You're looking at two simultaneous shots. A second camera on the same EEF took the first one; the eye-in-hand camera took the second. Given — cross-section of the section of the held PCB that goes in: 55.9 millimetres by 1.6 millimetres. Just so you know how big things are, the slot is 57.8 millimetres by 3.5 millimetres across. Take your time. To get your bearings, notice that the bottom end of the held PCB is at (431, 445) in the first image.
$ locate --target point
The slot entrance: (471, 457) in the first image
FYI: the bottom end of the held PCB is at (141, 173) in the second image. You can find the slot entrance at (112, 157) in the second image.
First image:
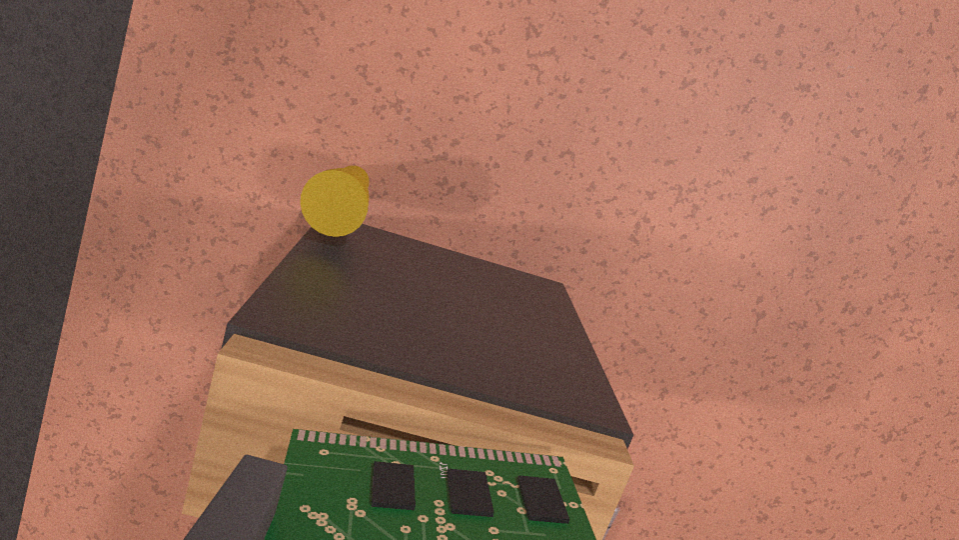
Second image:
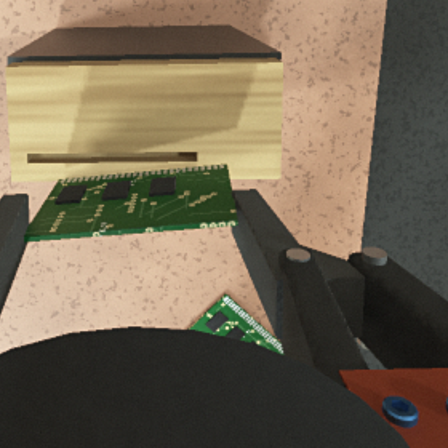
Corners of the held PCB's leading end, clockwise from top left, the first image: (297, 428), (559, 455), (557, 462), (296, 435)
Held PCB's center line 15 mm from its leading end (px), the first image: (435, 491)
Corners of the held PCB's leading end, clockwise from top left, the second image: (61, 178), (224, 163), (225, 168), (62, 183)
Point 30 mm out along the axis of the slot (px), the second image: (106, 191)
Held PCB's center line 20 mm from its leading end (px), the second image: (135, 197)
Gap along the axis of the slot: 5.9 mm
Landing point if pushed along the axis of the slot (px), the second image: (141, 167)
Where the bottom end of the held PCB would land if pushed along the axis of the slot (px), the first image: (432, 431)
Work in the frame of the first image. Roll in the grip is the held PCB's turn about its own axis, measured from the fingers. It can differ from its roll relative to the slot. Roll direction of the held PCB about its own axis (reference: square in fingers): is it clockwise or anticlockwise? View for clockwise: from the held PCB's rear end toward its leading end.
Anticlockwise
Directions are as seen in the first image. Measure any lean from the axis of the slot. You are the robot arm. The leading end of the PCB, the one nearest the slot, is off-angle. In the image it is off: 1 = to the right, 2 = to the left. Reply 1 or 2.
2
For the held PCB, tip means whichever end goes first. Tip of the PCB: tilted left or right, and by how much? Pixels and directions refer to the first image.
Left by 5°
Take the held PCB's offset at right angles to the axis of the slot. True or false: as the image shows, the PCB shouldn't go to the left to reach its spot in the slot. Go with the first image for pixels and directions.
True
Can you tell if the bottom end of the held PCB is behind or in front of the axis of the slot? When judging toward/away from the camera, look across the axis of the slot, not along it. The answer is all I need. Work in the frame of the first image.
In front
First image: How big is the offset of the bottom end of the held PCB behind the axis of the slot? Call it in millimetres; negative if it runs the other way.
-6.3
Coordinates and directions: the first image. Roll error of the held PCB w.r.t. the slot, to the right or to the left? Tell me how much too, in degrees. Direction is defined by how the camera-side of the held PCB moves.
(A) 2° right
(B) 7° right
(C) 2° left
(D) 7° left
D
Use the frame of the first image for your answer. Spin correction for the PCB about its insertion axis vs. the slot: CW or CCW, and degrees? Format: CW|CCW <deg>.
CW 7
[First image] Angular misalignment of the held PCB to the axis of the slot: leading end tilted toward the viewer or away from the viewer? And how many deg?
1° toward
